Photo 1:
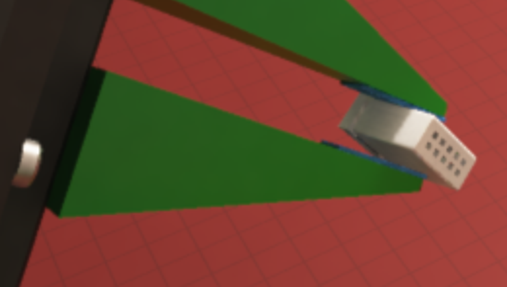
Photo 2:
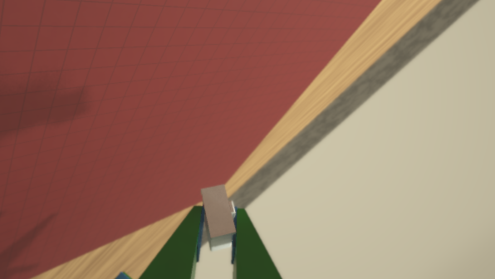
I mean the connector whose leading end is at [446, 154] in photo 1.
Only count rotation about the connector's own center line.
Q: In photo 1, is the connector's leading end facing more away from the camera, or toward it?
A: Toward

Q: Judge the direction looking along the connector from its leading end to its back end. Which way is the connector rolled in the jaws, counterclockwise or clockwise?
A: Clockwise
